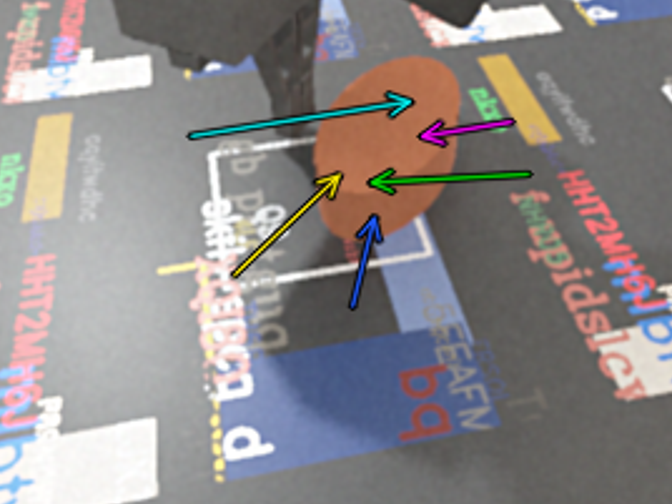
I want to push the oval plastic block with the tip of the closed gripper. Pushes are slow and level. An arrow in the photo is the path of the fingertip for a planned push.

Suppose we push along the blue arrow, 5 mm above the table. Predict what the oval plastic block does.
It slides along with almost no turn.

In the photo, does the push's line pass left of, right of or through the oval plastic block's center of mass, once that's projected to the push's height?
Through it

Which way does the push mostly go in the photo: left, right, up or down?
up

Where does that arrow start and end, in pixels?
From [352, 306] to [374, 218]
